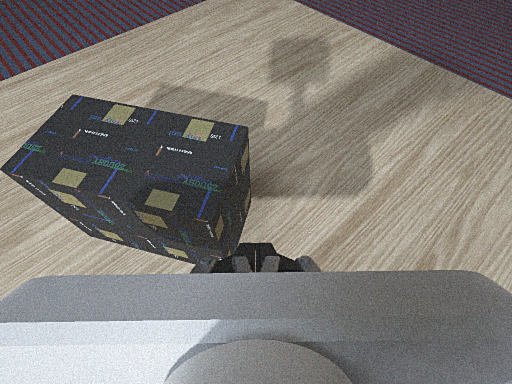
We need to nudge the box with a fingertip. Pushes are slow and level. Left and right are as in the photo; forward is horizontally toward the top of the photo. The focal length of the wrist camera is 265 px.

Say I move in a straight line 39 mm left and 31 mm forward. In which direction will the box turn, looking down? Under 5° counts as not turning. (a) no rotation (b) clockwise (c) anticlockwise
a

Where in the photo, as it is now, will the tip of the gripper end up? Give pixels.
(189, 199)
